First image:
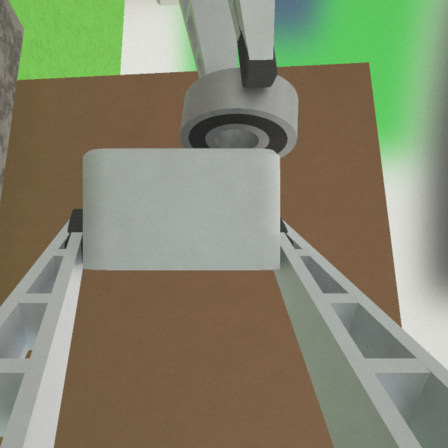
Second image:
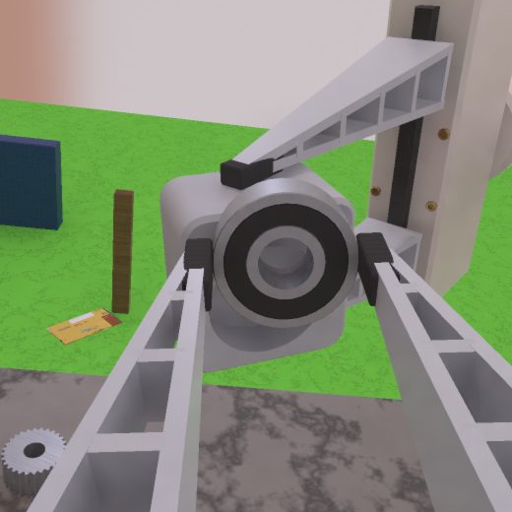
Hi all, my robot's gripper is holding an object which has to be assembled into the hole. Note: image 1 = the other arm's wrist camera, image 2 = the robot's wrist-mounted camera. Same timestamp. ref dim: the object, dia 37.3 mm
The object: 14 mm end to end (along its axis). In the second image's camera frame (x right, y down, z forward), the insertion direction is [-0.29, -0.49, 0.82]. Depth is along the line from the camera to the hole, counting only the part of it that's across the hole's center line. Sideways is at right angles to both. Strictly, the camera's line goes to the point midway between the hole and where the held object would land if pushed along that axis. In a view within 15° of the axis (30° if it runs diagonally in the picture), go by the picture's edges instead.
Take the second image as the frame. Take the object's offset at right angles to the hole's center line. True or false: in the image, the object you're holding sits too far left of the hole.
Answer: False
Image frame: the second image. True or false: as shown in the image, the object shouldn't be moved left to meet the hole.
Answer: False
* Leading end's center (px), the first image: (236, 140)
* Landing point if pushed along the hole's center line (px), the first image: (236, 162)
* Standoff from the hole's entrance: 7.3 mm
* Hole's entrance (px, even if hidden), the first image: (165, 163)
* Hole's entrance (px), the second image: (268, 301)
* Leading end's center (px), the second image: (281, 244)
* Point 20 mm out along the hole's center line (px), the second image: (293, 339)
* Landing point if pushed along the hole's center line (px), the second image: (272, 233)
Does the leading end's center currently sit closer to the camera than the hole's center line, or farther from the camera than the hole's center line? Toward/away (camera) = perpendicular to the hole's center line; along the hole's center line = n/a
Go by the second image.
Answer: Closer
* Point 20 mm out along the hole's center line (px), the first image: (165, 102)
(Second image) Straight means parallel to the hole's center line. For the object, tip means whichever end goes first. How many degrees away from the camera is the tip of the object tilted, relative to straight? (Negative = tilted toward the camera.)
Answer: 15°
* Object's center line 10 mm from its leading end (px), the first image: (238, 114)
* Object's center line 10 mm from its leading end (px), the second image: (284, 257)
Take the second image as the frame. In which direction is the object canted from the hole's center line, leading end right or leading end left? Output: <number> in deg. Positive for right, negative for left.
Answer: +10
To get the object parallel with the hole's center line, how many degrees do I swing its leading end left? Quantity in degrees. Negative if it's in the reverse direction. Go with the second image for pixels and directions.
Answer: +10
